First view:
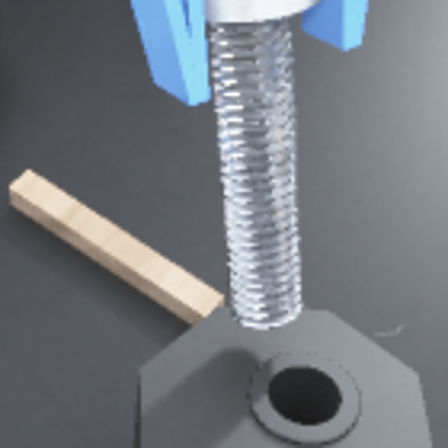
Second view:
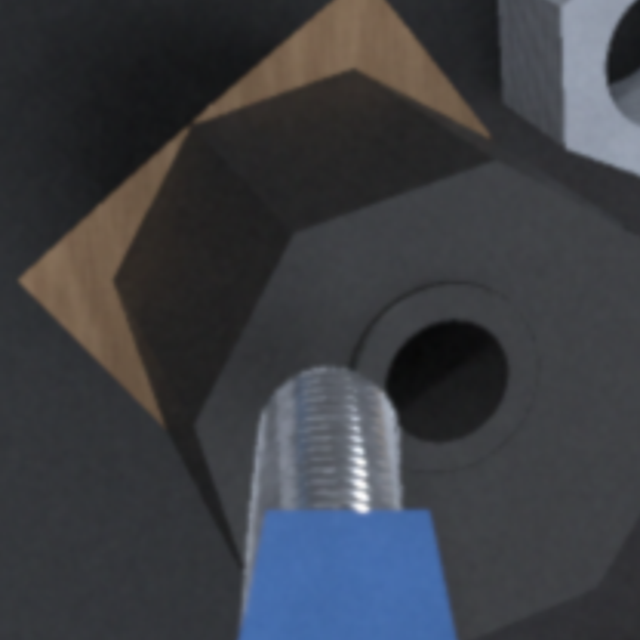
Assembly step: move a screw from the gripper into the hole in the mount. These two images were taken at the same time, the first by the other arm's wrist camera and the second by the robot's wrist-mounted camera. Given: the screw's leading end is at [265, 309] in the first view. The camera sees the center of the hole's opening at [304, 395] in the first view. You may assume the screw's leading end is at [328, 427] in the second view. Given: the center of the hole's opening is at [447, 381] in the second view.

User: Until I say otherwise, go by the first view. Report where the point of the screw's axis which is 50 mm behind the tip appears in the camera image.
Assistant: [254, 101]
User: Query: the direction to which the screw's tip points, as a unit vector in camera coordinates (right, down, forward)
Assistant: [0.11, 0.79, 0.60]
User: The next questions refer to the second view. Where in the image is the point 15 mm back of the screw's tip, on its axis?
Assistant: [327, 485]
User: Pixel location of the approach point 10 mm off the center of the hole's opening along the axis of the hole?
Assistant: [476, 412]
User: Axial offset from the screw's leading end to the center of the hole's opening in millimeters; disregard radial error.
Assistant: 9.9 mm
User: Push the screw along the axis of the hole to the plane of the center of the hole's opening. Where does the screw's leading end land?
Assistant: [305, 396]
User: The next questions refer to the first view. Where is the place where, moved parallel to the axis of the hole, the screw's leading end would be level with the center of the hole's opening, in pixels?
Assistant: [260, 338]
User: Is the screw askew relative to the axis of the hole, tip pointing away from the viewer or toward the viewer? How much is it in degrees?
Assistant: toward, 12°
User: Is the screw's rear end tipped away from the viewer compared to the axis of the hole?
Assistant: yes
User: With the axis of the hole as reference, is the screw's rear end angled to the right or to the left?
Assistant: left
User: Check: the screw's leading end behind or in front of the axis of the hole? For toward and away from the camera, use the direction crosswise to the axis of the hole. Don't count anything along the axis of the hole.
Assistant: behind
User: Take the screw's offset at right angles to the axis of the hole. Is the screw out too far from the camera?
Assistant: Yes
